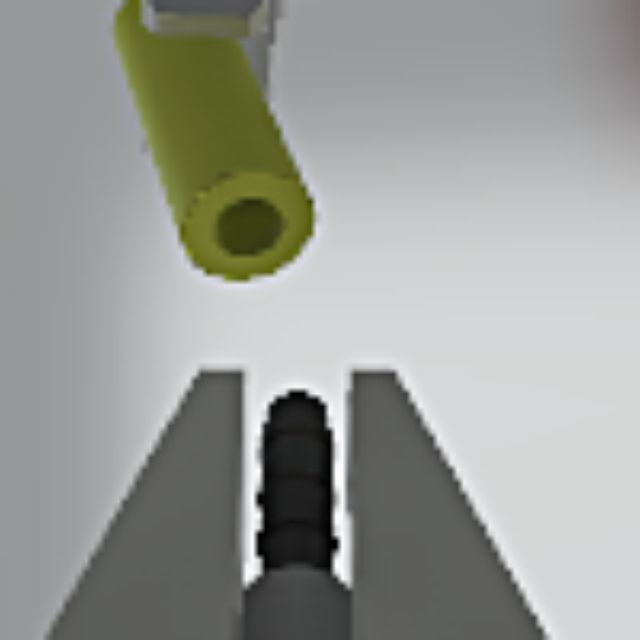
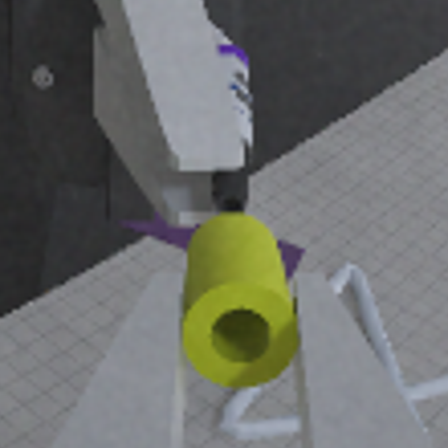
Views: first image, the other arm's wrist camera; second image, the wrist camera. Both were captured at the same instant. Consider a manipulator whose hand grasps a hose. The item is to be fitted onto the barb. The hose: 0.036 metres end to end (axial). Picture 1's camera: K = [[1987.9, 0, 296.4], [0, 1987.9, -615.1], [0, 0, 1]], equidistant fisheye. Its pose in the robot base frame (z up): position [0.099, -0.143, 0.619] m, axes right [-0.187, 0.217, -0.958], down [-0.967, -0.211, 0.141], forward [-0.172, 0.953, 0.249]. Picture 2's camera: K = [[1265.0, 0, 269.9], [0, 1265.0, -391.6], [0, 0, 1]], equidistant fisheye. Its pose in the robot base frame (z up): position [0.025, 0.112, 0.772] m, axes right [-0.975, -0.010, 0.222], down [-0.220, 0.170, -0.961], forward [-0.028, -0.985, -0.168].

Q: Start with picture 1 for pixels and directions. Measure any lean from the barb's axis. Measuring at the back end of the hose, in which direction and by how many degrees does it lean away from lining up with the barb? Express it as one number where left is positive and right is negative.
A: +13.5°

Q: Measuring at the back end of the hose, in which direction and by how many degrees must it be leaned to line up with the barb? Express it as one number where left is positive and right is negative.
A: -13.5°

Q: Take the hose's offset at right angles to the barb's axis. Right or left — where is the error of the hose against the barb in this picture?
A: Left
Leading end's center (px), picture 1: [249, 227]
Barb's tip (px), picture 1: [296, 413]
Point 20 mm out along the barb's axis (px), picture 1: [296, 256]
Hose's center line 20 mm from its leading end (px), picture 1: [201, 108]
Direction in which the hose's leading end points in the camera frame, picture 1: [0.23, 0.17, -0.96]
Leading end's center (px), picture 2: [233, 255]
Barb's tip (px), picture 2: [231, 205]
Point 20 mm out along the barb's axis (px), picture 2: [232, 267]
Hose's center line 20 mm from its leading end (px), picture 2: [237, 295]
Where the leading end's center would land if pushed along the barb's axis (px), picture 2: [231, 181]
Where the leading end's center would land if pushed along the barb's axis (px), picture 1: [241, 412]

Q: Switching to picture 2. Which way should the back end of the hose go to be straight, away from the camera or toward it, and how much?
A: Away from the camera, 13.5 degrees.
